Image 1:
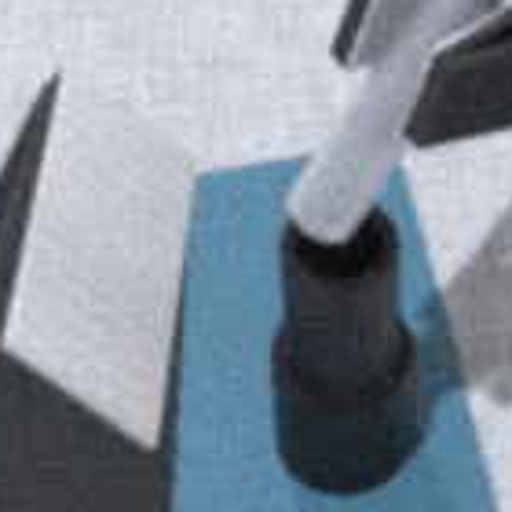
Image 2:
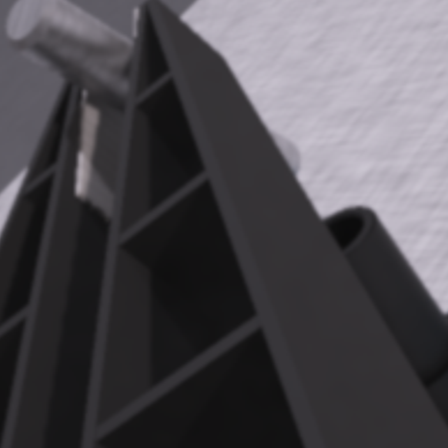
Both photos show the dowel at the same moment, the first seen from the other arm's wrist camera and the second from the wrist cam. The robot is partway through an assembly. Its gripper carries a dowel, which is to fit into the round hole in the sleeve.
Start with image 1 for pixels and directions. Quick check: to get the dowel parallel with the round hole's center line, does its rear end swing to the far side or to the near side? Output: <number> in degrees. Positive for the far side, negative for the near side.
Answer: -13
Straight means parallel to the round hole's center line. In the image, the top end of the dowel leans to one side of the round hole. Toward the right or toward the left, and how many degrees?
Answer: Toward the right, 28°
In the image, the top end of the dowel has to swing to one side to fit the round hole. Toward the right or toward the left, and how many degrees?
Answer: Toward the left, 28°
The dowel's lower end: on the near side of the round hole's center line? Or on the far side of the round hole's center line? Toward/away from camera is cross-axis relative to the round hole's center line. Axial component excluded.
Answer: Near side
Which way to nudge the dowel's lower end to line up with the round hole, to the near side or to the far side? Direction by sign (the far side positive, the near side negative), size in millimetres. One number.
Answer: 5
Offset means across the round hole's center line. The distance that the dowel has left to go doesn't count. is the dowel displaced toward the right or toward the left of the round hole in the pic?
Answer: toward the left
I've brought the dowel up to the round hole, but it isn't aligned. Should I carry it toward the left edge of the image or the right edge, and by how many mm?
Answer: The right edge, 3 mm
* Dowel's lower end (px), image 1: (316, 220)
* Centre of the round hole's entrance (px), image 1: (339, 242)
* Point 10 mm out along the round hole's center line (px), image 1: (337, 194)
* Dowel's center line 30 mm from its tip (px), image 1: (429, 46)
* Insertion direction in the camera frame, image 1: [-0.02, 0.74, 0.67]
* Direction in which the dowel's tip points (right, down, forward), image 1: [-0.48, 0.78, 0.40]
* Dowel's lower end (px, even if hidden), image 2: (281, 169)
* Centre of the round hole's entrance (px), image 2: (331, 237)
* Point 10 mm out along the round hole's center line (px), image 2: (297, 187)
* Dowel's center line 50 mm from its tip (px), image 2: (57, 35)
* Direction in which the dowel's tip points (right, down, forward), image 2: [0.66, 0.44, 0.60]
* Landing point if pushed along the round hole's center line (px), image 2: (320, 226)
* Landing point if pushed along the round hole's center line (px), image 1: (318, 275)
